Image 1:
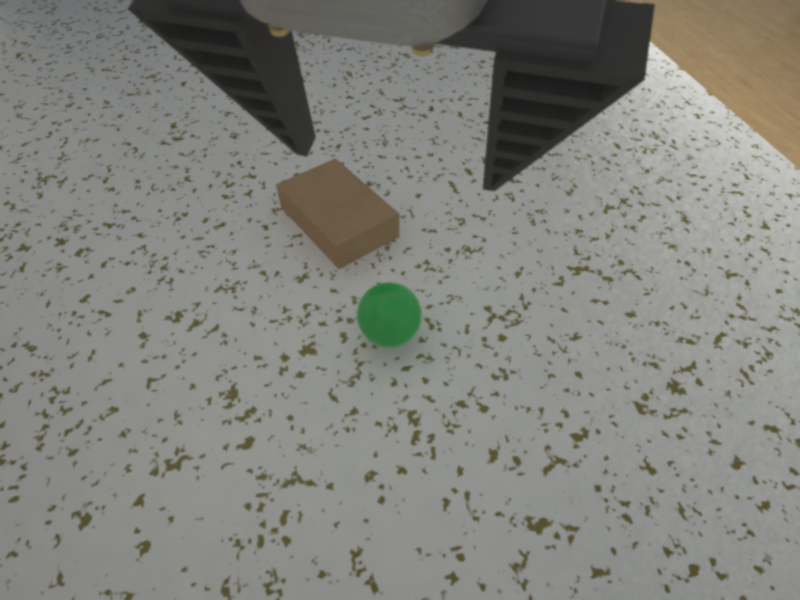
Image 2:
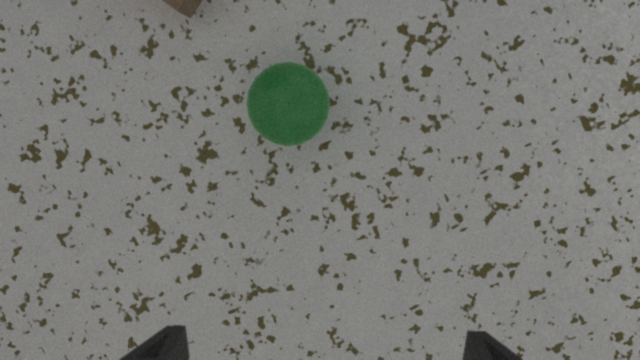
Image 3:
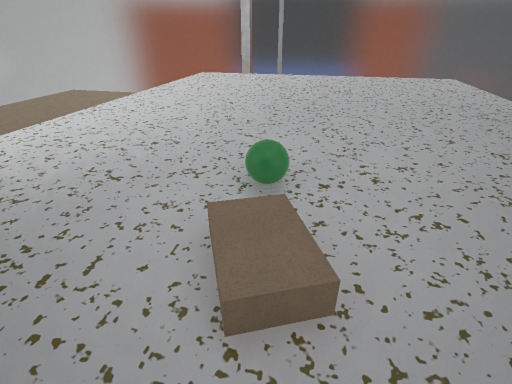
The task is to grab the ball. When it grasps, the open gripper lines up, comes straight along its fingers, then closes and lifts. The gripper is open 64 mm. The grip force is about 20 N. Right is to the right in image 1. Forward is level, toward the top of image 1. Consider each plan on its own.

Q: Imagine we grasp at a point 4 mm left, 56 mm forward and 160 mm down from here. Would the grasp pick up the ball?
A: Yes

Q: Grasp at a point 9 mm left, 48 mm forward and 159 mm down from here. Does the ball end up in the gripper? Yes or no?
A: Yes

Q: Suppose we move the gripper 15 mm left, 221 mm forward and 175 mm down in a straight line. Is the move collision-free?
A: No

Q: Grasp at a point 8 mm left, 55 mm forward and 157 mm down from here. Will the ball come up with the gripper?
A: Yes.

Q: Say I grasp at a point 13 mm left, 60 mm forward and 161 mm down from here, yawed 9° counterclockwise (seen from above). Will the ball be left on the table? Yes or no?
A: No

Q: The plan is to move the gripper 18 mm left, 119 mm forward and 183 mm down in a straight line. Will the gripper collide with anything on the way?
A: Yes.

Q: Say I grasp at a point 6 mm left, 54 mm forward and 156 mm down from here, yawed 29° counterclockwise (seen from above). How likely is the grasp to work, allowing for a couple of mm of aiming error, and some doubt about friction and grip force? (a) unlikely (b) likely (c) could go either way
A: c

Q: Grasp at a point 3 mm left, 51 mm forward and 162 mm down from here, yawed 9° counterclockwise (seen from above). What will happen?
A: It's held firmly, and lifts cleanly.

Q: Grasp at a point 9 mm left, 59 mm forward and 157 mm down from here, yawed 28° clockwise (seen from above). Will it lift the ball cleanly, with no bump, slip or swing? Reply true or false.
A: true
